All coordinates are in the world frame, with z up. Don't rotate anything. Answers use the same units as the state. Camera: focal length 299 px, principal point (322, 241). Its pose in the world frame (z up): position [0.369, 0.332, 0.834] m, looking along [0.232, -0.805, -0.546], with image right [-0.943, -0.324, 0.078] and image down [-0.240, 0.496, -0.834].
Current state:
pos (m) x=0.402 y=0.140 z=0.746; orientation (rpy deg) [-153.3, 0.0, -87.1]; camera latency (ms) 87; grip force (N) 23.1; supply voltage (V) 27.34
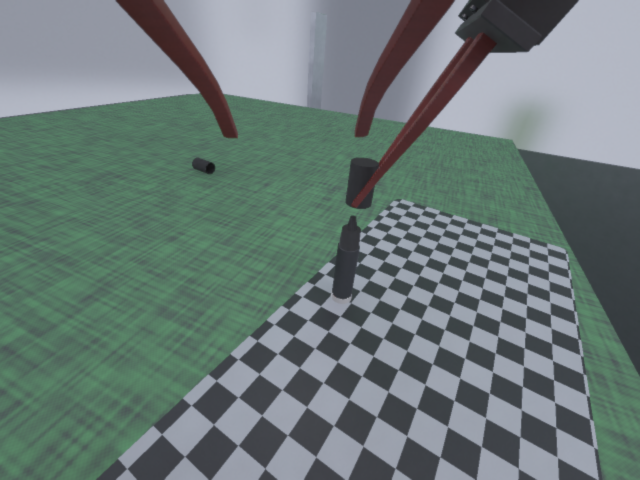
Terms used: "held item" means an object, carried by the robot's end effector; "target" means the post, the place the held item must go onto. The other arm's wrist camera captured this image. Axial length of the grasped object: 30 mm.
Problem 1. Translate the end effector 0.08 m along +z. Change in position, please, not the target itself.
x=0.000 y=0.000 z=0.080
